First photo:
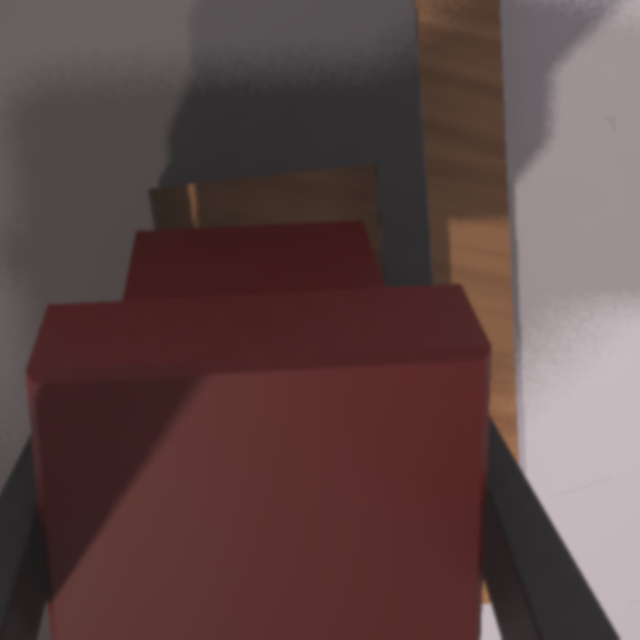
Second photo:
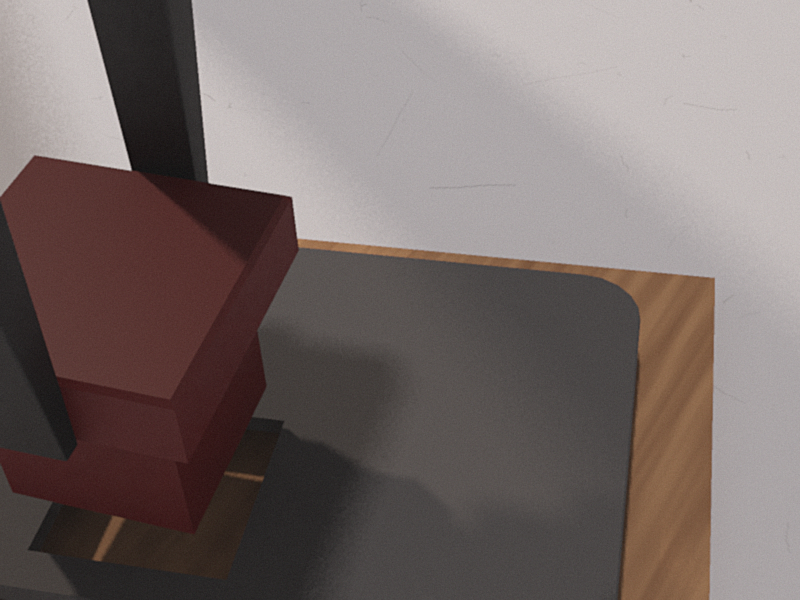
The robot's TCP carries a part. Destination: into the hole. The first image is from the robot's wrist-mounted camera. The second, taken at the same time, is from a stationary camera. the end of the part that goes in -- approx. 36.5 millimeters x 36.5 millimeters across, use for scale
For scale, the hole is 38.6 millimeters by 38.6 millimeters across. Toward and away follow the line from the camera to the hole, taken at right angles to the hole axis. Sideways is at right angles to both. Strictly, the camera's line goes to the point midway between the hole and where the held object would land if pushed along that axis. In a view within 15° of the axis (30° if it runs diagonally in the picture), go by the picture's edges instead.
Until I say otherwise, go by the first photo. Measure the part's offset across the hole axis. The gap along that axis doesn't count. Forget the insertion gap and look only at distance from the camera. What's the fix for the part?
Move it toward the camera.
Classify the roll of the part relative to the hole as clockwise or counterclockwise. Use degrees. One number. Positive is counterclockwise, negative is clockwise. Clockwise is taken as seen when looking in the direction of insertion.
-5
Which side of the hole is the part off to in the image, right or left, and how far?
Left, 4 mm
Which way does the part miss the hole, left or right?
left
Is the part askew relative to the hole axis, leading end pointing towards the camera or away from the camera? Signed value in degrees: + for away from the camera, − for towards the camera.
+1
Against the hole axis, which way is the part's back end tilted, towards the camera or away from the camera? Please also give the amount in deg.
1 degree towards
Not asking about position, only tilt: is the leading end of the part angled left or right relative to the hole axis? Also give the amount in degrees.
1 degree left
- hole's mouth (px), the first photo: [274, 278]
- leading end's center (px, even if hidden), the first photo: [252, 322]
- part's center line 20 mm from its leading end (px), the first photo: [257, 403]
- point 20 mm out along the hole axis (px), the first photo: [278, 352]
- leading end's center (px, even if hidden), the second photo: [145, 441]
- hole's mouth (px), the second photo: [161, 482]
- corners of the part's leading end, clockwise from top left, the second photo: [104, 362], [259, 393], [191, 531], [23, 492]
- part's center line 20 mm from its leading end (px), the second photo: [125, 371]
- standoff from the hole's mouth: 7 mm
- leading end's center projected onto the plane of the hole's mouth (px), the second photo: [151, 463]
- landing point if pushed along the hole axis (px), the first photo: [252, 298]
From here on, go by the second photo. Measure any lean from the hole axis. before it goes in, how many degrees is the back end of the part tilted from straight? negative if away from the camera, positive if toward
+2°
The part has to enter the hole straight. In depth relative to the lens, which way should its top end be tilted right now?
Away from the lens
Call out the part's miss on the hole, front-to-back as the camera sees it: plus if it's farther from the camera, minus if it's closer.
+5 mm
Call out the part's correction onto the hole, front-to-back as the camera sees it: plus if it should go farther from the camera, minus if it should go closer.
-5 mm
